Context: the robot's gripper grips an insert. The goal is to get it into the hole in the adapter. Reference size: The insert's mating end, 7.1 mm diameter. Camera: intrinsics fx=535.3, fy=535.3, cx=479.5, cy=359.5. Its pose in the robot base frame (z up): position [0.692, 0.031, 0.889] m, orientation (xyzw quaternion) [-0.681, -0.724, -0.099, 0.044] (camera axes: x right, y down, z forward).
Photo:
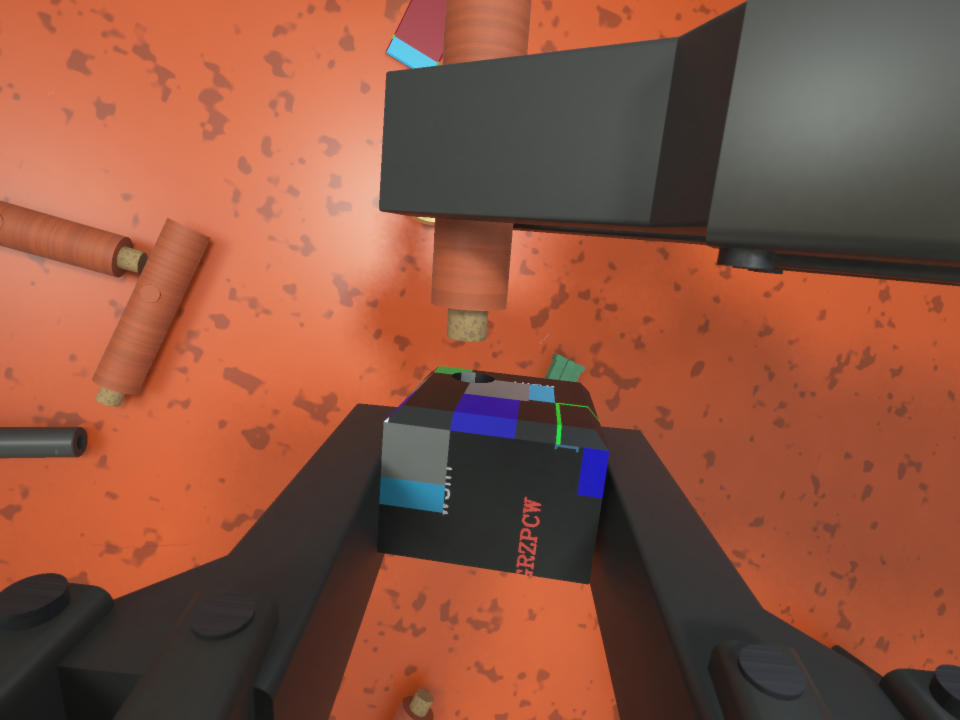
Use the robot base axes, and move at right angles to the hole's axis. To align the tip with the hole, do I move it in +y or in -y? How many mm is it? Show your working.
Move right ≈ 1.8 mm, along [0.03, 0.98, 0.19]
Move away from the camera ≈ -2.8 mm, along [-0.13, 0.19, -0.97]
y: 1.8 × 0.98 + -2.8 × 0.19 = 1.2 mm
Answer: +y, 1.2 mm

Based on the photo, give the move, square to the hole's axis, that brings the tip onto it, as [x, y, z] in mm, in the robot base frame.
[0.4, 1.2, 3.1]

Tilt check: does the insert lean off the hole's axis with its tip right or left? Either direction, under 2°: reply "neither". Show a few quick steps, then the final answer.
Tip at [466, 337]
50 mm back along its center line: [487, 25]
If it were straight, that would be at [494, 28]
The difference has a component of 7.6 px left
At about 6.34 px/mm, that's 7.6 / 6.34 = 1.2 mm
Its tail end leans asin(1.2 / 50) = 1° that way, so its tip points right
Answer: neither

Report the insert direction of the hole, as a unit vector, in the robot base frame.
[0.99, 0.00, -0.13]

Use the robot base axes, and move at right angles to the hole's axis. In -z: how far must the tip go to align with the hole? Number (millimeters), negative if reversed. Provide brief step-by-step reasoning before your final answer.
Move right ≈ 1.8 mm, along [0.03, 0.98, 0.19]
Move away from the camera ≈ -2.8 mm, along [-0.13, 0.19, -0.97]
z: 1.8 × 0.19 + -2.8 × -0.97 = 3.1 mm
Answer: -3.1

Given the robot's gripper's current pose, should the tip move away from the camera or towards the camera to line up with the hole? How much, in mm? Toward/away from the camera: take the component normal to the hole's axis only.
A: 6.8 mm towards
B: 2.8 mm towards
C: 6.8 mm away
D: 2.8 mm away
B

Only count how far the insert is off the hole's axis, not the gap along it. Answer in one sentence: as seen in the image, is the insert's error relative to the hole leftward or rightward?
Its error is leftward.

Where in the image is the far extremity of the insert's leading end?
[467, 334]

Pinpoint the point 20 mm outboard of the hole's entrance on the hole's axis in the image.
[484, 262]

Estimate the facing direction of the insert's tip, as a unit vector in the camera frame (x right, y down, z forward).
[-0.07, 0.97, 0.23]

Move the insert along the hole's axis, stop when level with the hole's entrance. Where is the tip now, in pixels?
[463, 372]
